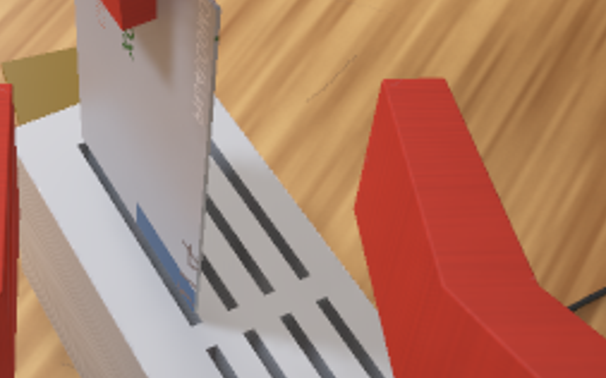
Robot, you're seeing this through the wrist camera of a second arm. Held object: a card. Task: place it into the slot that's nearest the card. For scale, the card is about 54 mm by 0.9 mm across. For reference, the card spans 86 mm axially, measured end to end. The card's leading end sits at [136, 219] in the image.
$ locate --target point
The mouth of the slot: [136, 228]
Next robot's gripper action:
It's lined up and straight, so guide it straight in.
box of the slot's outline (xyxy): [76, 141, 202, 327]
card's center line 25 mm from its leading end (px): [136, 146]
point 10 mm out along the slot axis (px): [136, 200]
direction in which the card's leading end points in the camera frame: [0.05, 0.61, 0.79]
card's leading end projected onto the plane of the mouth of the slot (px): [136, 228]
